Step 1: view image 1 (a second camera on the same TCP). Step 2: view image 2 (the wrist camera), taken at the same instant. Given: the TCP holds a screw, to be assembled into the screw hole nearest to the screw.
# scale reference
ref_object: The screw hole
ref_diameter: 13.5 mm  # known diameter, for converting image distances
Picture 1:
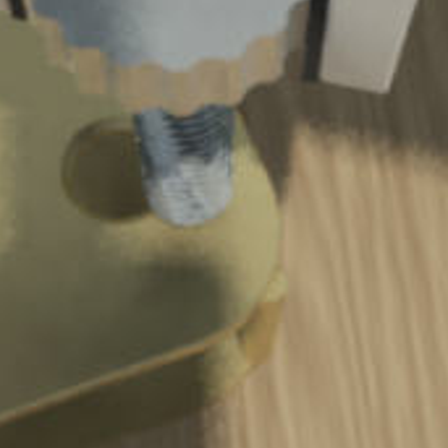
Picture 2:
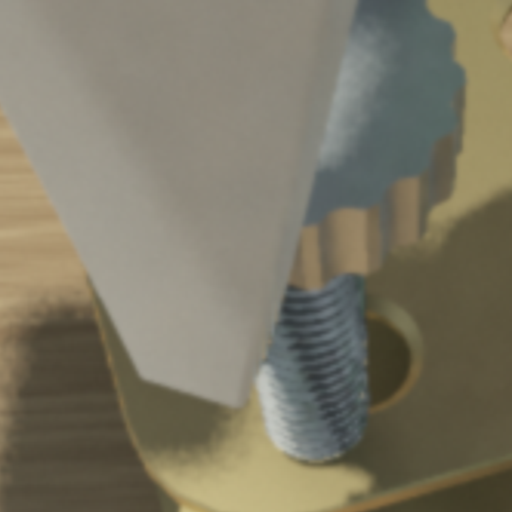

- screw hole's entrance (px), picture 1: [120, 168]
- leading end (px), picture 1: [189, 186]
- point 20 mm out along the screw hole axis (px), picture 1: [111, 91]
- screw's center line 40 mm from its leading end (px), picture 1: [175, 8]
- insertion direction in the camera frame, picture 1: [-0.01, 0.31, 0.95]
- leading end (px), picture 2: [316, 417]
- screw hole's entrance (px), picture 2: [353, 353]
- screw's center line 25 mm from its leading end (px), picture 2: [302, 283]
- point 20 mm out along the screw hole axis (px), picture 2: [346, 250]
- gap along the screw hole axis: 1.3 mm
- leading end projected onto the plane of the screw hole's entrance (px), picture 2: [317, 423]
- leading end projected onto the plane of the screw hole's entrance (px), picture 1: [189, 191]
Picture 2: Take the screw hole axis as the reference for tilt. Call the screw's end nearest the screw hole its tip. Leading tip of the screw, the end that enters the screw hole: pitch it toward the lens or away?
Away
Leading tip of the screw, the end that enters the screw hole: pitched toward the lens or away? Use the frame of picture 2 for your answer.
Toward the lens
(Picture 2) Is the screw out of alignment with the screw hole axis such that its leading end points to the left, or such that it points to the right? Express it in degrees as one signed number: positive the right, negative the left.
0
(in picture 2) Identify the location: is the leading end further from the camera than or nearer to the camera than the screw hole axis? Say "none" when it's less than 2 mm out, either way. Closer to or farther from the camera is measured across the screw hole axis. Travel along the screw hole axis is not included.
nearer
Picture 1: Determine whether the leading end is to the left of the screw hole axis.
no
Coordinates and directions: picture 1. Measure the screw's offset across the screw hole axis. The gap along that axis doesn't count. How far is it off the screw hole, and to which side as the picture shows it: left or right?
9.1 mm to the right
